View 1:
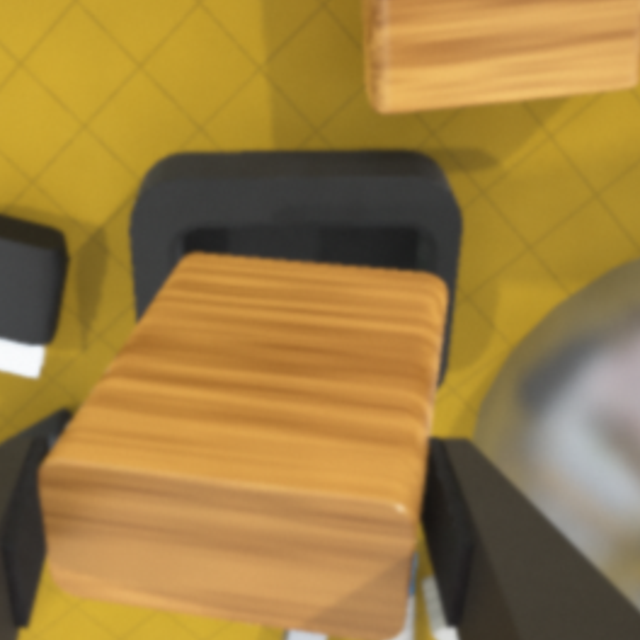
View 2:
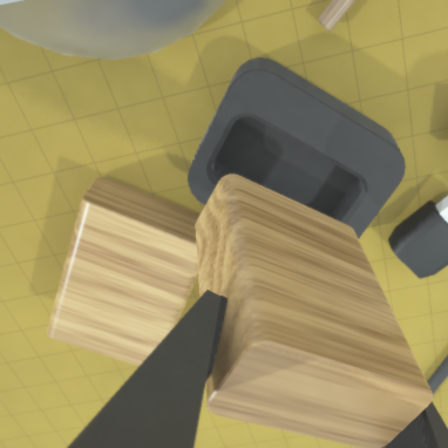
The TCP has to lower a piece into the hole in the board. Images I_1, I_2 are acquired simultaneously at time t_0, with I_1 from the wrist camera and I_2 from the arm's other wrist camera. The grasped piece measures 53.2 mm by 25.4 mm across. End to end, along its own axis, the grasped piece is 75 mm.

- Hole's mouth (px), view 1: (301, 290)
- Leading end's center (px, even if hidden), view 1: (307, 322)
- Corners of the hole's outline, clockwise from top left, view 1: (175, 231), (431, 229), (420, 345), (181, 346)
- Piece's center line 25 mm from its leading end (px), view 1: (284, 382)
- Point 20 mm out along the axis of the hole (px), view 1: (303, 328)
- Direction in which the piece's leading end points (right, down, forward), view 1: [0.22, -0.56, 0.80]
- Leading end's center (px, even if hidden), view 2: (277, 230)
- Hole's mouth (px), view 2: (288, 180)
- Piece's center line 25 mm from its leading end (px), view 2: (290, 274)
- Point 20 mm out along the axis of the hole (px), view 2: (288, 203)
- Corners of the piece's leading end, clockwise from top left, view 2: (226, 170), (357, 230), (320, 279), (192, 230)
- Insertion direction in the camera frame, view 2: [0.00, -0.56, 0.83]
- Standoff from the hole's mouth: 30.3 mm
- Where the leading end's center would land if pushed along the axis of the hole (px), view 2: (278, 193)
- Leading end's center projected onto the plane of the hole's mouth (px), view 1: (303, 263)

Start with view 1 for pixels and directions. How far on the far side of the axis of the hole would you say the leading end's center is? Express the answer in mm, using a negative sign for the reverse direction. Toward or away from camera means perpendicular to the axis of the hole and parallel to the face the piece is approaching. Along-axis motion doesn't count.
-6.4

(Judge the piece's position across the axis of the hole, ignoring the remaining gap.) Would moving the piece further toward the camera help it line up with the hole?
No

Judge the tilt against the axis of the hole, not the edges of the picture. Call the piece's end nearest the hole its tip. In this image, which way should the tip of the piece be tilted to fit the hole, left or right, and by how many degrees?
Left, 11 degrees

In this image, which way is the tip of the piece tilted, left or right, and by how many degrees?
Right, 11 degrees

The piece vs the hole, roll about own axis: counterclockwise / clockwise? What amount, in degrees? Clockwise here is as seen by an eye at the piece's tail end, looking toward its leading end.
1° clockwise

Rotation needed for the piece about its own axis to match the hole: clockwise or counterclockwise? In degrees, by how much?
1° counterclockwise
